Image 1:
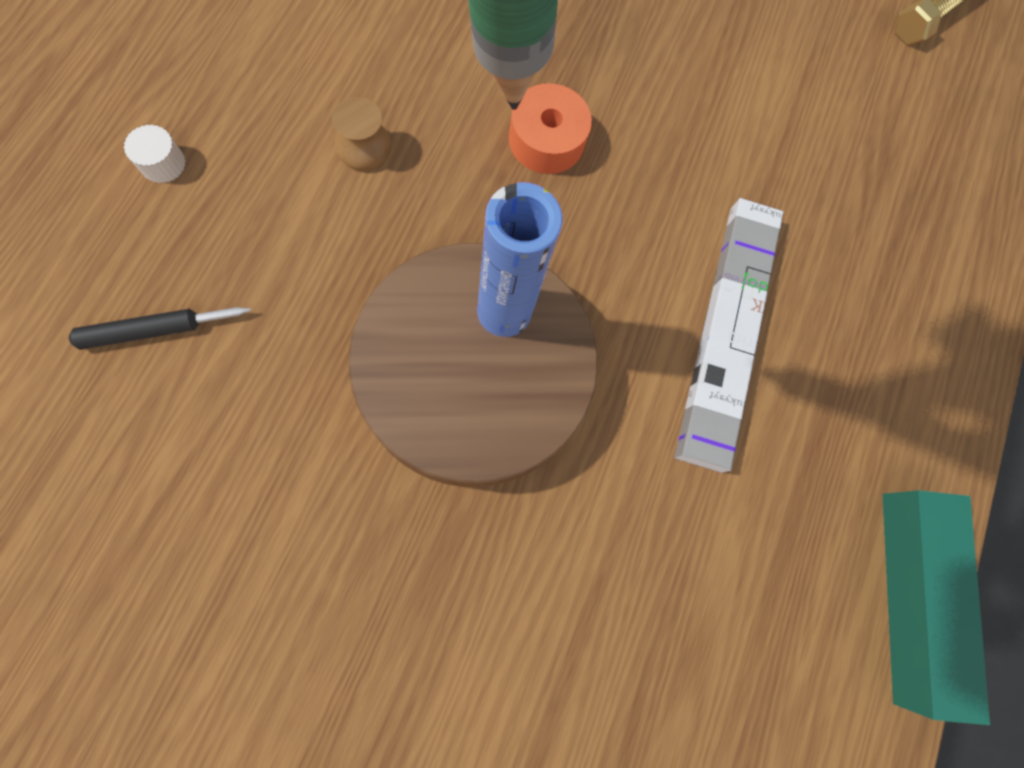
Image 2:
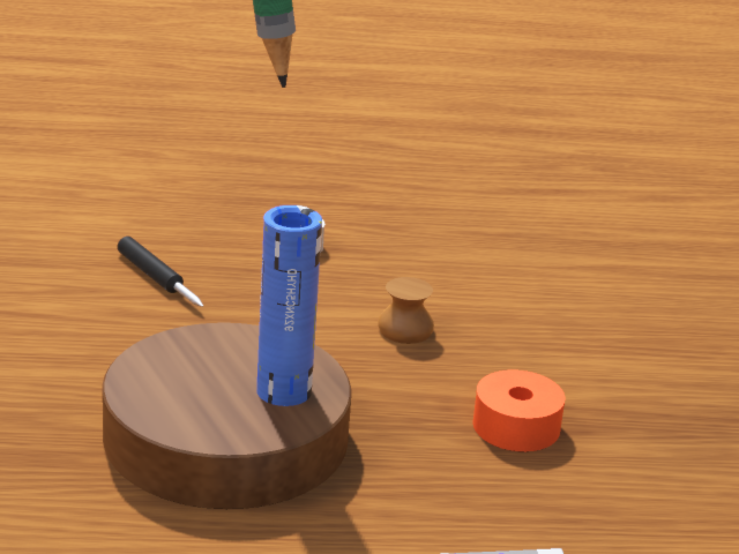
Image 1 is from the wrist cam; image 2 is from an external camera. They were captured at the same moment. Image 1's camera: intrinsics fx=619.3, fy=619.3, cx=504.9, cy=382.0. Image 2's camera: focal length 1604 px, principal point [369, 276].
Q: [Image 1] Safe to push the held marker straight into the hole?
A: Not yet. Swing the held marker's top 4° to the right and 9° further from the camera, pivoting on its bottom. Shift the held marker 6.1 mm to the right and 3.7 mm further from the camera. Then slide it straight in.
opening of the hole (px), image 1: [524, 216]
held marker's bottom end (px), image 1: [514, 107]
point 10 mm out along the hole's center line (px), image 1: [528, 195]
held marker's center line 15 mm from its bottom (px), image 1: [513, 55]
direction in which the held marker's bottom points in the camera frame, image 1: [0.02, 0.10, 1.00]
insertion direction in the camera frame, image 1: [-0.08, 0.24, 0.97]
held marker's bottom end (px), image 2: [283, 87]
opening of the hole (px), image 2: [293, 217]
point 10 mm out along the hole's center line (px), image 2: [294, 190]
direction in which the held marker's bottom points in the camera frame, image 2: [0.10, 0.89, 0.45]
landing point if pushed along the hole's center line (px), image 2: [278, 210]
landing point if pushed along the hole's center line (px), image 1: [498, 225]
